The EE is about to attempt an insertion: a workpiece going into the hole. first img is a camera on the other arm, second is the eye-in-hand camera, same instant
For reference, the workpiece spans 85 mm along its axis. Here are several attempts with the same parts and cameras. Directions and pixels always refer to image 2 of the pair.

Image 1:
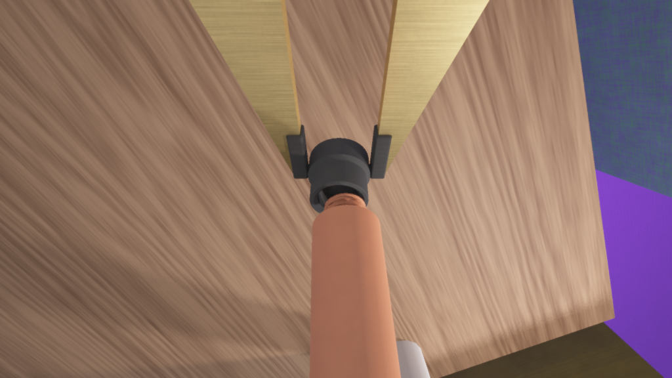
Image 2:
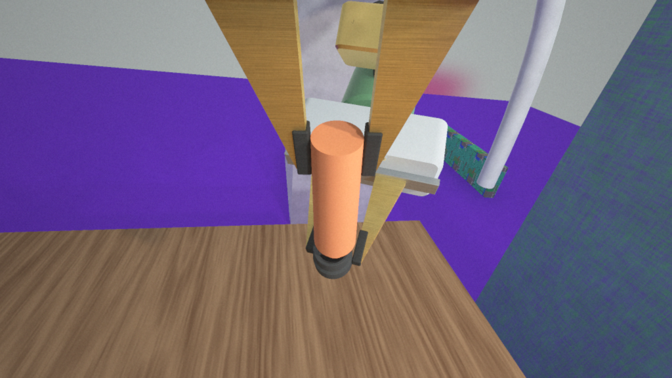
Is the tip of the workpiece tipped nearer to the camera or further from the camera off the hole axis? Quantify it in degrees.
5 degrees nearer
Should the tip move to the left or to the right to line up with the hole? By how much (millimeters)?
2.1 mm left
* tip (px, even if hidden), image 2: (334, 246)
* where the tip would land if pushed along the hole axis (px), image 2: (335, 248)

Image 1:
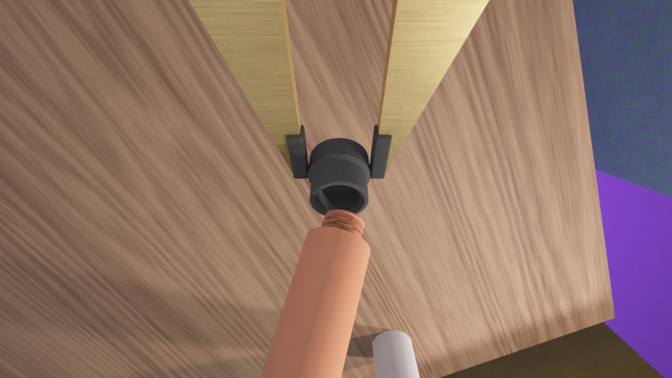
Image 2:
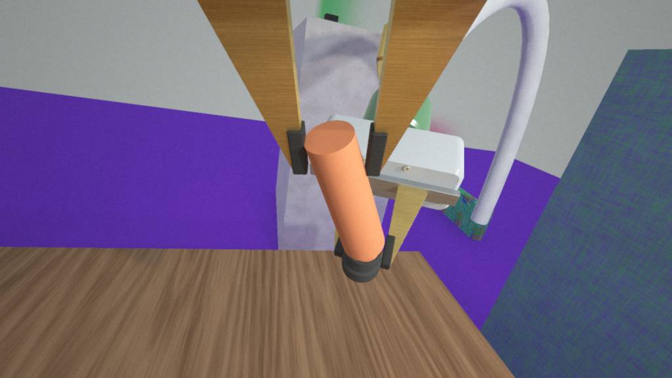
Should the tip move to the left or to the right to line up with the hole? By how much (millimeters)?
1.9 mm left
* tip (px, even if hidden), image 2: (366, 250)
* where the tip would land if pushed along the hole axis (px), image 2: (365, 254)

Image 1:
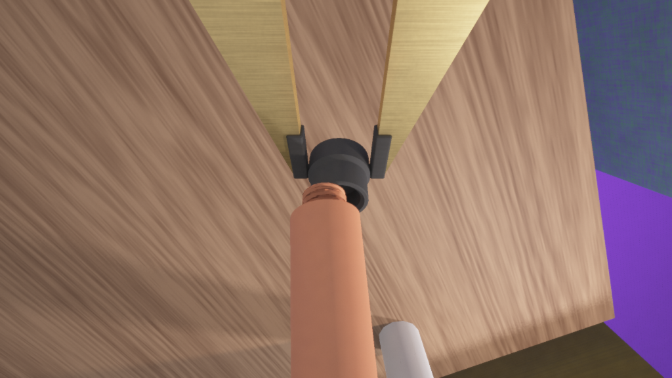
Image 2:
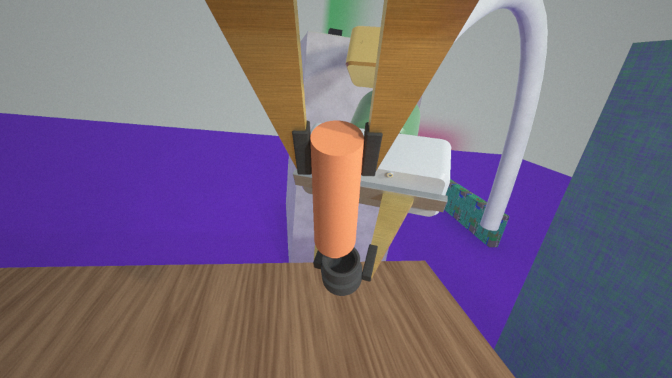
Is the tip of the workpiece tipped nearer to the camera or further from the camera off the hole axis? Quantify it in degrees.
5 degrees further
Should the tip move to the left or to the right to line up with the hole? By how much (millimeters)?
3.1 mm right
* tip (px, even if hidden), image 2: (334, 246)
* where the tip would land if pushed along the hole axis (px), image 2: (334, 248)
